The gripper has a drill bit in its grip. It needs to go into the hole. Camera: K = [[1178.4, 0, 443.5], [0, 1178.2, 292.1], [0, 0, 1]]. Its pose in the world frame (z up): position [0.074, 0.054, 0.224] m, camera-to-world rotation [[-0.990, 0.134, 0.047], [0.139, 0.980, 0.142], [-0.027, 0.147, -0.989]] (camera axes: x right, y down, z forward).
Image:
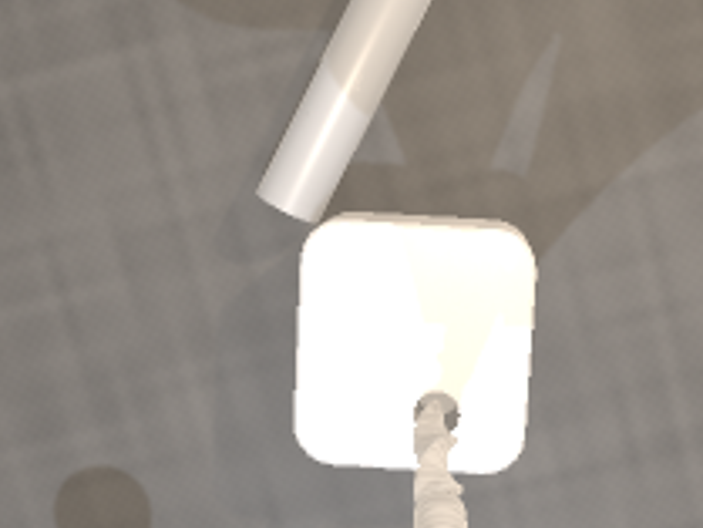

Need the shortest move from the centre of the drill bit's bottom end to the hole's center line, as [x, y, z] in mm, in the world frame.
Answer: [-0.4, -0.4, 0.0]

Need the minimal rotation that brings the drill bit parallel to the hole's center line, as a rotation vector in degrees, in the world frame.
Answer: [8, 2, 0]

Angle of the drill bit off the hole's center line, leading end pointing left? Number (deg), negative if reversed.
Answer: 3

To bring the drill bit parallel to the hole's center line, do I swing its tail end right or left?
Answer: Left

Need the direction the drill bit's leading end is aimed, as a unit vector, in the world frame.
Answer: [0.04, -0.13, -0.99]

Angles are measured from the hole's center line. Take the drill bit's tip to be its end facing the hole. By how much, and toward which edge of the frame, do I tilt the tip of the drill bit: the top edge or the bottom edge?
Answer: 7° toward the bottom edge
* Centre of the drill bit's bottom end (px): (434, 419)
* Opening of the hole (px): (436, 414)
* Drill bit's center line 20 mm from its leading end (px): (436, 466)
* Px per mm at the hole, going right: 5.6
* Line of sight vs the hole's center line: 14 degrees
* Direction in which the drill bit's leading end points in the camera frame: [-0.03, -0.27, 0.96]

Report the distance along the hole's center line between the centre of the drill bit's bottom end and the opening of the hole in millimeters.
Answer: Hard to tell when looking along the axis: probably 0 to 14 mm. A side view would help.
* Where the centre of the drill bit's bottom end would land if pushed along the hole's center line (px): (434, 416)
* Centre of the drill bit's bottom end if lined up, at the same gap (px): (436, 416)
